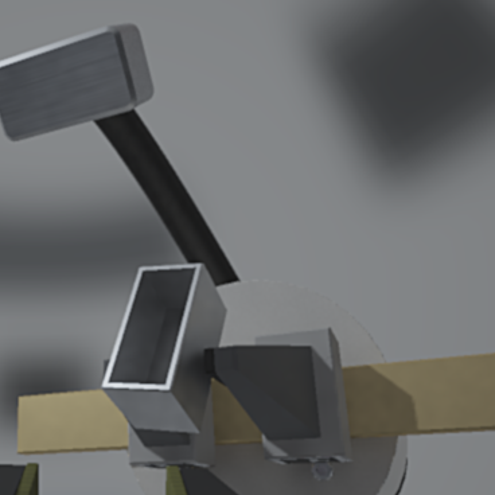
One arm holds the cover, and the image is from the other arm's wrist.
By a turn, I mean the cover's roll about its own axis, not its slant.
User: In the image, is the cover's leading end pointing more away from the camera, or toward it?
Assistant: toward
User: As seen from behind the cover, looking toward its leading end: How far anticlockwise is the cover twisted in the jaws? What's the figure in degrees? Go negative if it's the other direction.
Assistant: +9
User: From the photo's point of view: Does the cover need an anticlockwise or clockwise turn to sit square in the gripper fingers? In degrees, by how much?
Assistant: anticlockwise, 9 deg
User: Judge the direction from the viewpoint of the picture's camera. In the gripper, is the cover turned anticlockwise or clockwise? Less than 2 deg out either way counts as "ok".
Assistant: clockwise
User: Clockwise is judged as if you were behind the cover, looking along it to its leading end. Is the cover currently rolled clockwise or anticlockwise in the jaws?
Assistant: anticlockwise
